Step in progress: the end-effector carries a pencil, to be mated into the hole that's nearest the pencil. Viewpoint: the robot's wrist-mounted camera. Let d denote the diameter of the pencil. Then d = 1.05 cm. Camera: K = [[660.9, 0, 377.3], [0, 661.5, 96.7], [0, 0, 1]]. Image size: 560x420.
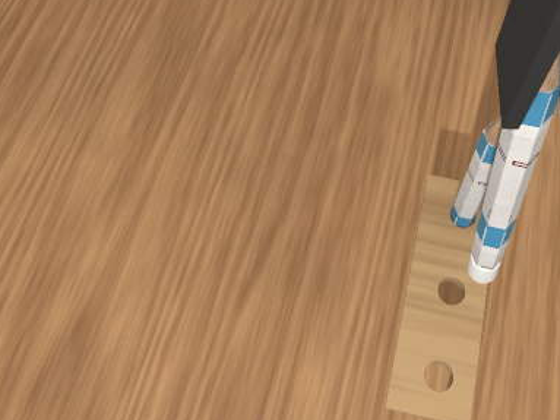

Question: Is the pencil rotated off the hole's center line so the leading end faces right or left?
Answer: Right
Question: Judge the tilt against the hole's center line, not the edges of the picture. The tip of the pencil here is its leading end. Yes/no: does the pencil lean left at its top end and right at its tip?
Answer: yes
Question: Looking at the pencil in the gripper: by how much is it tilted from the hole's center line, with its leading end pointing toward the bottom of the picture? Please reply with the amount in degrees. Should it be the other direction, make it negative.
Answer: 7
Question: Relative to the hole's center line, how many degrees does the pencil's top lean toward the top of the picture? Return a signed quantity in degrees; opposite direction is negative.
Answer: 7
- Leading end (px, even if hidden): (482, 270)
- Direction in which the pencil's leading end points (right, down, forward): [0.02, 0.58, 0.81]
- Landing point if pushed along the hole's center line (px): (468, 290)
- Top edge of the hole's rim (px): (450, 277)
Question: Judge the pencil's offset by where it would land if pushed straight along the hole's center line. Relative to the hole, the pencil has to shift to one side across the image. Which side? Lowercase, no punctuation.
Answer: left
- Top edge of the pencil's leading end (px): (481, 258)
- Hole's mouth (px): (451, 291)
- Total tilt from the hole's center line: 7°
